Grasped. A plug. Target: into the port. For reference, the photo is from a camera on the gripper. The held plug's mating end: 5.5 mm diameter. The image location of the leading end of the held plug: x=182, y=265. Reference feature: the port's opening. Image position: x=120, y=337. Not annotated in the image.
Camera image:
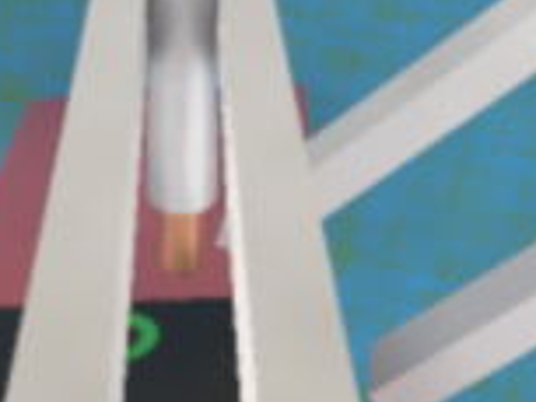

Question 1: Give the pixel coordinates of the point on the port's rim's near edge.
x=121, y=351

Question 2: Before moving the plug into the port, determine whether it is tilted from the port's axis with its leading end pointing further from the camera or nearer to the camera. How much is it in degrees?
Further, 5 deg

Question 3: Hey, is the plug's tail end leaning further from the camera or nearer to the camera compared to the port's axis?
Nearer

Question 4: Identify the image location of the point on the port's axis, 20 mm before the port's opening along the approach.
x=105, y=204

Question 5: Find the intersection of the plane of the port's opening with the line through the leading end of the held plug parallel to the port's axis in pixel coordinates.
x=188, y=328

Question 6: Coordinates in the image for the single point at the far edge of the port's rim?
x=119, y=323

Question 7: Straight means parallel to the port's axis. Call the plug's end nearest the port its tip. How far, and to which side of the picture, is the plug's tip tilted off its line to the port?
5° to the left

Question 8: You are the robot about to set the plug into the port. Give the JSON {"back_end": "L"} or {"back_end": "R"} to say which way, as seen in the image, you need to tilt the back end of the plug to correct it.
{"back_end": "L"}

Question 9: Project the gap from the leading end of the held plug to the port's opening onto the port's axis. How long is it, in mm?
10 mm
